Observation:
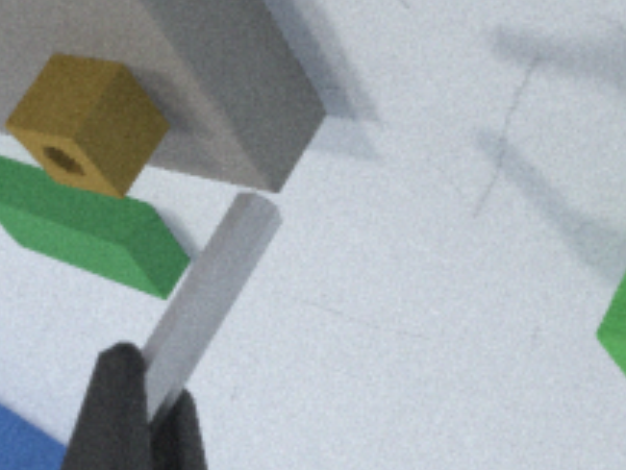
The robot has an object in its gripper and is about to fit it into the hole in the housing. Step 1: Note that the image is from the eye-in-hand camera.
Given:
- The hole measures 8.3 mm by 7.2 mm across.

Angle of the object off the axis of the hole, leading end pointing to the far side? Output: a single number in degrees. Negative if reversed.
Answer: 0.0
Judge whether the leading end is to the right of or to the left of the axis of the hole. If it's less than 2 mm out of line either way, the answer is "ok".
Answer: Right
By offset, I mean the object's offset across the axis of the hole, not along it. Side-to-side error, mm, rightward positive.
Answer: 28.2 mm
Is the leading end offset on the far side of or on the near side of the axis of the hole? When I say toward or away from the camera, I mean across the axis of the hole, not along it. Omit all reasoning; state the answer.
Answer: Near side
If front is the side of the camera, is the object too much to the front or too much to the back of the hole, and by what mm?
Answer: Too much to the front, 32.1 mm.
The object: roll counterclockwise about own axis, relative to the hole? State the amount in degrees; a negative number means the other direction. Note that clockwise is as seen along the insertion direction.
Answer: +12.8
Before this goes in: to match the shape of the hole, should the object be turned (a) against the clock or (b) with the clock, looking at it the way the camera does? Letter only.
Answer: b
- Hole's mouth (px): [63, 162]
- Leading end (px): [262, 204]
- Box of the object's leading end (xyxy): [243, 191, 280, 217]
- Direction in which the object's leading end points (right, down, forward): [0.49, -0.83, 0.27]
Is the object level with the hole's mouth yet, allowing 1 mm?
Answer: Yes
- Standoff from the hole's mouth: 0.1 mm
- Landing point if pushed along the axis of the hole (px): [262, 203]
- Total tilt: 0.0°
